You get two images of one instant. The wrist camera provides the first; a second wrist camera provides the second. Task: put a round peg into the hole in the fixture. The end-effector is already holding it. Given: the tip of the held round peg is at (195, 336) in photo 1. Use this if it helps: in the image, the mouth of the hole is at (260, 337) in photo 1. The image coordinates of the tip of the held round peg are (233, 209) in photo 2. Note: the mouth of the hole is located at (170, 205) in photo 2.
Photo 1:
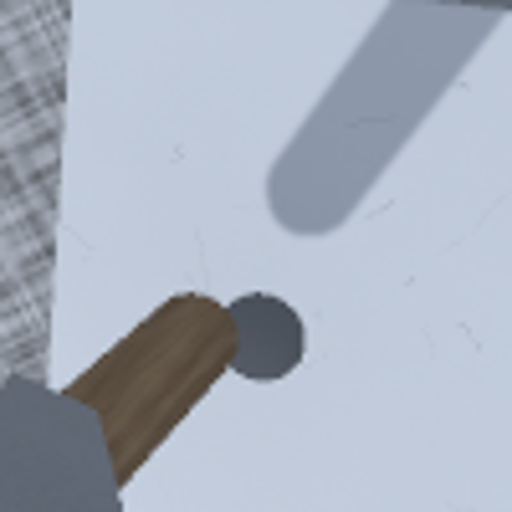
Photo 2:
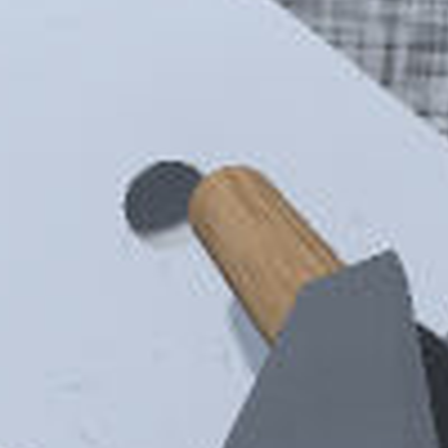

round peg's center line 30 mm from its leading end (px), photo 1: (113, 417)
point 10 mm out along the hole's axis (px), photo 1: (239, 360)
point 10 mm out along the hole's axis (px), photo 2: (185, 228)
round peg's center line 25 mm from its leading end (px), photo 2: (286, 277)
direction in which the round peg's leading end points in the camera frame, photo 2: [-0.31, -0.38, 0.87]
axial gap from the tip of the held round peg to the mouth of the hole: 12.0 mm
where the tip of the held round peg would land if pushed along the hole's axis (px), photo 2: (211, 183)
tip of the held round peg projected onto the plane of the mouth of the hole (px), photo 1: (222, 310)
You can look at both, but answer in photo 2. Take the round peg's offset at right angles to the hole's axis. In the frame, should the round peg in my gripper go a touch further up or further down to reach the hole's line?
down
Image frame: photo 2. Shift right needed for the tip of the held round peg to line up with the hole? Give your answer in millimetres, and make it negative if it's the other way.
-5.2
